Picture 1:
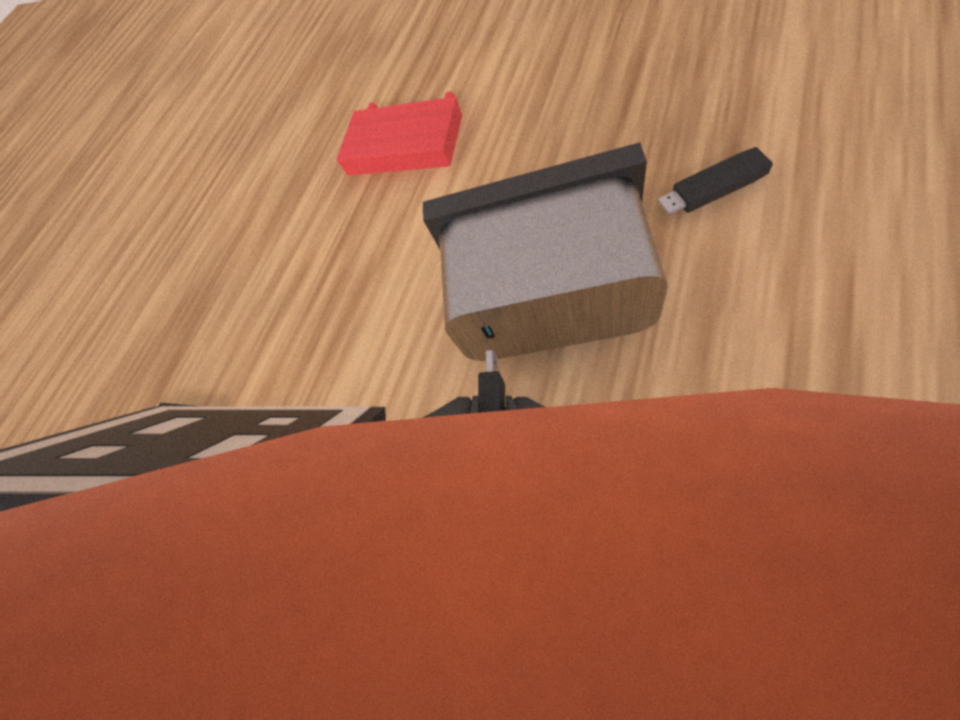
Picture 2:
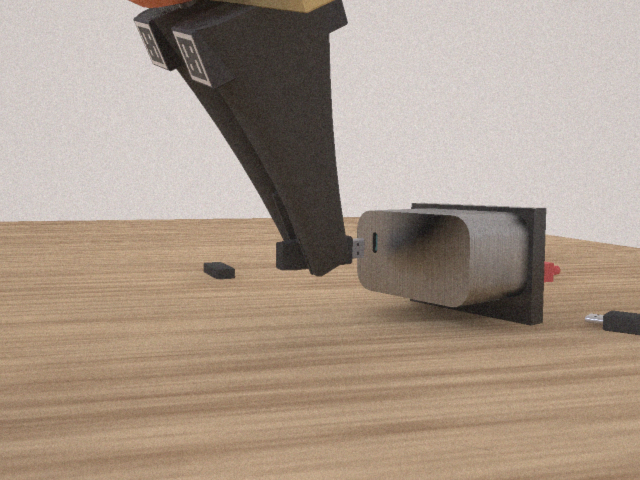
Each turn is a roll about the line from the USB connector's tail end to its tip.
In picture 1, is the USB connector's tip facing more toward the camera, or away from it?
Away
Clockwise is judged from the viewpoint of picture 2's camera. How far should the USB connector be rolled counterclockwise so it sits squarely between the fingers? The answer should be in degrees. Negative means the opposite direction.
-12
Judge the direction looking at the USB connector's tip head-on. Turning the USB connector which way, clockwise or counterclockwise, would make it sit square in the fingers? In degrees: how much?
Counterclockwise, 12°
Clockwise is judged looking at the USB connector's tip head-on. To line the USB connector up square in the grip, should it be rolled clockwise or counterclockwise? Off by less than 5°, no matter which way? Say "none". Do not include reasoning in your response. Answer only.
Counterclockwise
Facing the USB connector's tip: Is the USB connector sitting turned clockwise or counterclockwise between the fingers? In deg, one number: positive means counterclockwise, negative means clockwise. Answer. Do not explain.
-12
